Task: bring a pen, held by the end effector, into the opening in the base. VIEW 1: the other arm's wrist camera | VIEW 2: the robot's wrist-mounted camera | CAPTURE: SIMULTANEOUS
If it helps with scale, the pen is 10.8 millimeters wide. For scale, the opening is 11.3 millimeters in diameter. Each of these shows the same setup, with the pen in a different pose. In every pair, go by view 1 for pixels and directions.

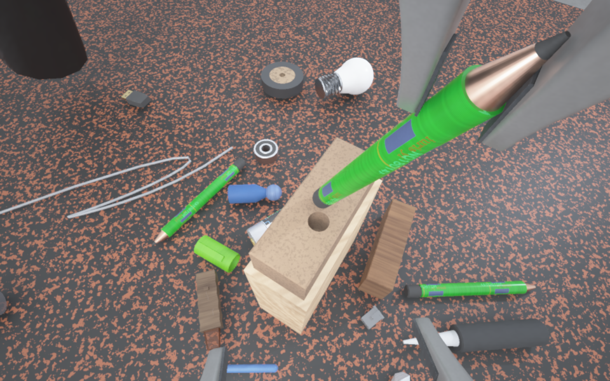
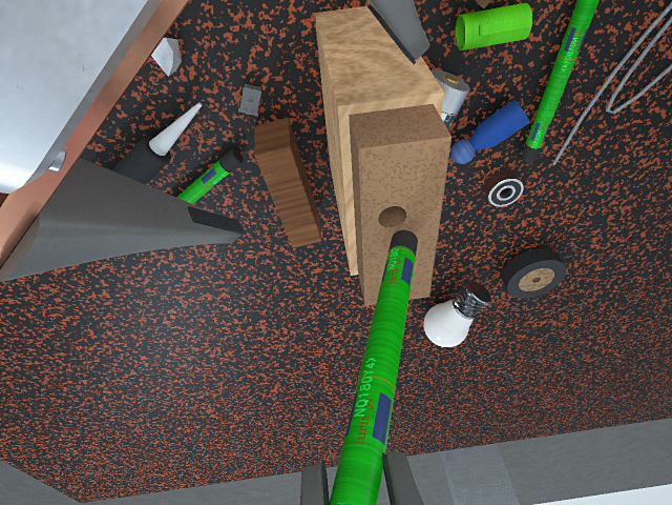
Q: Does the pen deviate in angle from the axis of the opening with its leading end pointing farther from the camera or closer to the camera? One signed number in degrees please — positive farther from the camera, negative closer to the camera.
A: 15.7

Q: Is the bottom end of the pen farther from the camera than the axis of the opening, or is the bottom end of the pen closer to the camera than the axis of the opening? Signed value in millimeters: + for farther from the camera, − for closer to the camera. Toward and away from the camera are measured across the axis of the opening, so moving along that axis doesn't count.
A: 12.6
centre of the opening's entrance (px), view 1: (318,221)

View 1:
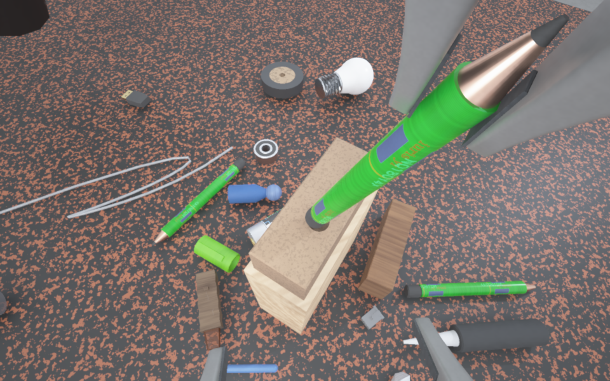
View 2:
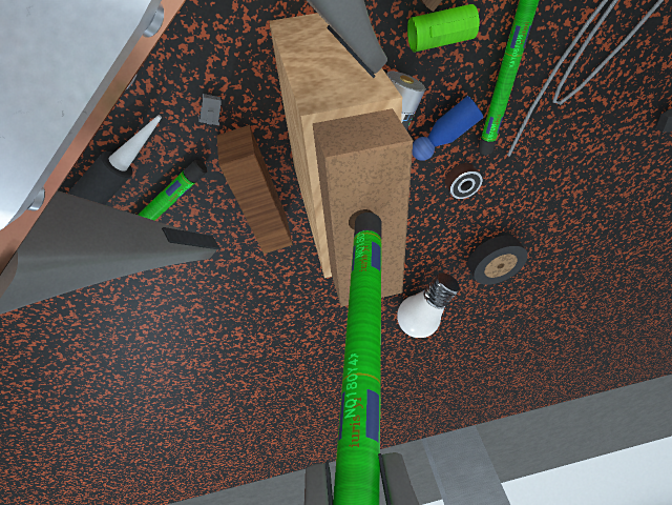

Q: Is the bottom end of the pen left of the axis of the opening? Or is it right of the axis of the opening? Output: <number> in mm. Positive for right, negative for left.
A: -2.2

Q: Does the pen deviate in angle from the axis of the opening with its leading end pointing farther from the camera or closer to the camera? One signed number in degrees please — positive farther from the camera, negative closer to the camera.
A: 10.6

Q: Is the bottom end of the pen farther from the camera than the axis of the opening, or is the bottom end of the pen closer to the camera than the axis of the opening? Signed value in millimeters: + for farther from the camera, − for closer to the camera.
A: 0.5
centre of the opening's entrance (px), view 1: (318,221)

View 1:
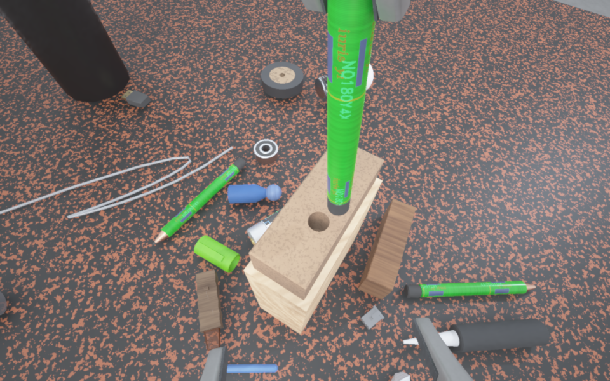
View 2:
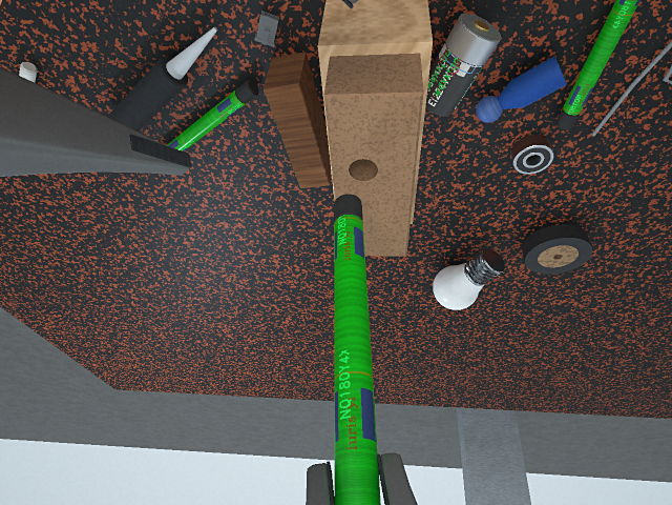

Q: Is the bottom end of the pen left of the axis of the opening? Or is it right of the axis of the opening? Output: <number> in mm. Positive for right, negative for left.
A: 7.9

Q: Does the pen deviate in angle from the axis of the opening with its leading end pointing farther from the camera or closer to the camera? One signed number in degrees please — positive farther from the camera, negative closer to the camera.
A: 2.6

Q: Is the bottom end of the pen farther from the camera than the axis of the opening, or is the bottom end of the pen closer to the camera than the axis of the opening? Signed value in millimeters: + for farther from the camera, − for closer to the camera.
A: 5.5
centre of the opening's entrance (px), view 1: (318,221)

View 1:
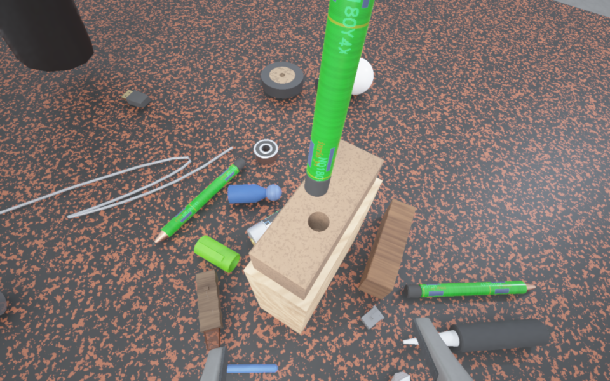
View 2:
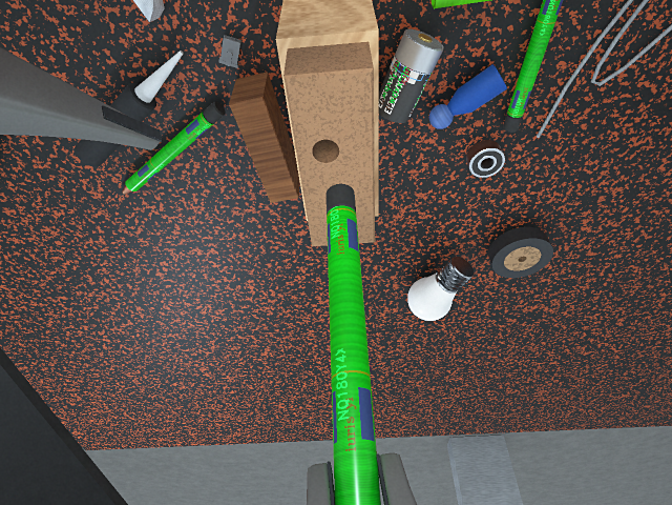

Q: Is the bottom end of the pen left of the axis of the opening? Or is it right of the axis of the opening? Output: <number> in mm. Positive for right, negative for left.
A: -3.8

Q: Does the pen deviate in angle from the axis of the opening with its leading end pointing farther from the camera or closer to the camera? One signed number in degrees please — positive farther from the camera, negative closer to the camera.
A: -5.2

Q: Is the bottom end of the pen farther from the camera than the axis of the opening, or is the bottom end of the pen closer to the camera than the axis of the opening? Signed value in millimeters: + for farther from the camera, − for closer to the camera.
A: 4.2
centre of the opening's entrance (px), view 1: (318,221)
